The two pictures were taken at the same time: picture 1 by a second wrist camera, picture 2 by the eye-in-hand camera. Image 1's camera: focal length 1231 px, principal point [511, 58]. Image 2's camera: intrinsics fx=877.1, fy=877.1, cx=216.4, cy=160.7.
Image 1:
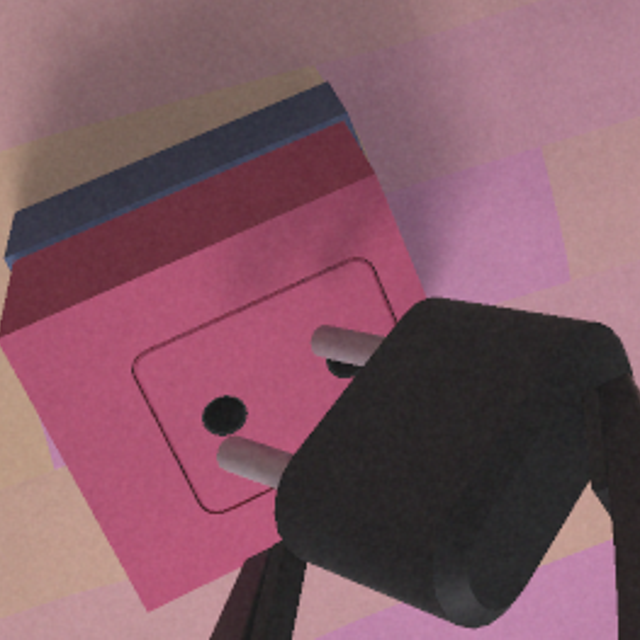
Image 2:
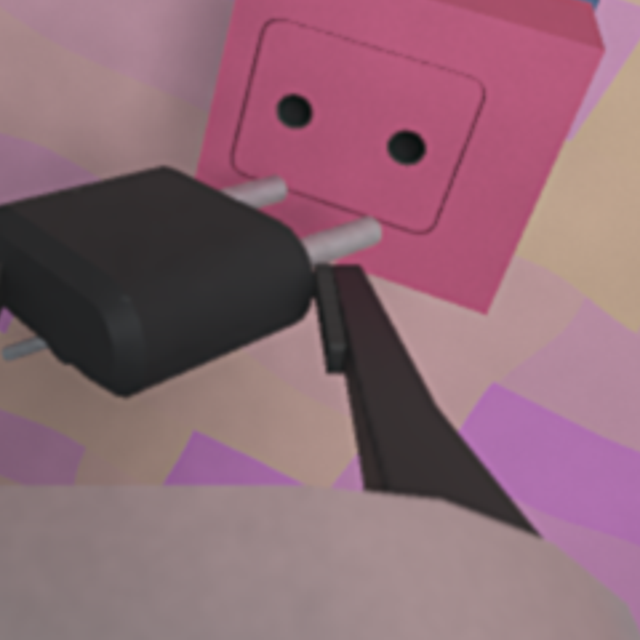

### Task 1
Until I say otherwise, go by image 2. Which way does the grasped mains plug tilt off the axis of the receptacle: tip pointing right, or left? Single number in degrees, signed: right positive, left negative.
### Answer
31.9

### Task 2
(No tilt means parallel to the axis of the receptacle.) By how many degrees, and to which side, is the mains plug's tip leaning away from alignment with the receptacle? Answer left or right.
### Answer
31.9 degrees, right
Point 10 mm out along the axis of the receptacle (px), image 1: [295, 421]
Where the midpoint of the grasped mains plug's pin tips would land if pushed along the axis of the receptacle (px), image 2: [339, 169]
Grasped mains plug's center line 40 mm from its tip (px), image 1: [493, 453]

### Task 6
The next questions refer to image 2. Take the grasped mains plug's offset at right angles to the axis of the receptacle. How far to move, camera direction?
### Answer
7.4 mm toward the camera.

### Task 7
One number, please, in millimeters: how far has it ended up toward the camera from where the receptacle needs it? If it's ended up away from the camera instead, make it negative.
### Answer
-7.4 mm
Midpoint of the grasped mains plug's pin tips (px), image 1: [276, 394]

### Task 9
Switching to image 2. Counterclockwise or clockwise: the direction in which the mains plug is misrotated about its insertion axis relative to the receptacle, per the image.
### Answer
counterclockwise

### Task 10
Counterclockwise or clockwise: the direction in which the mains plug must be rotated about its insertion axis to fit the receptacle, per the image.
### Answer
clockwise

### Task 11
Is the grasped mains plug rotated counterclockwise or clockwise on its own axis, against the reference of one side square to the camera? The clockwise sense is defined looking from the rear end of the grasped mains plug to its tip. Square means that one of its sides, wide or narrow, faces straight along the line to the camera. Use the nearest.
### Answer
Clockwise
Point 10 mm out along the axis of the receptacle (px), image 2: [339, 154]
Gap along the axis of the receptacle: 14.2 mm
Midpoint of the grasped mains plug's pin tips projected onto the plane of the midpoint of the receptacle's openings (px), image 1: [265, 346]
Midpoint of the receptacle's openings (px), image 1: [286, 386]
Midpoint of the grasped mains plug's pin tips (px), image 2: [323, 207]
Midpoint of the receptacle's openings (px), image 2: [349, 129]
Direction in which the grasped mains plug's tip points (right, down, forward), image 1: [-0.72, 0.03, 0.69]
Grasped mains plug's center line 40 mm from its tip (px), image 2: [104, 278]
